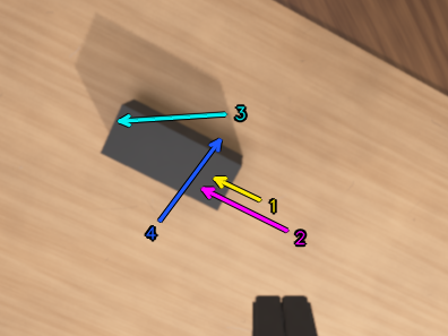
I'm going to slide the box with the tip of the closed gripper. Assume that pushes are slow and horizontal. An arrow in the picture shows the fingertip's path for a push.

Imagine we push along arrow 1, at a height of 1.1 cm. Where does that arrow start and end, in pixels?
From [259, 199] to [215, 178]

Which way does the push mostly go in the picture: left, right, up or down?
left

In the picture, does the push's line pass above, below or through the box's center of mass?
Through it

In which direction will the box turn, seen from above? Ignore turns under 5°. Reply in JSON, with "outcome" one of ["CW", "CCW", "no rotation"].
{"outcome": "no rotation"}
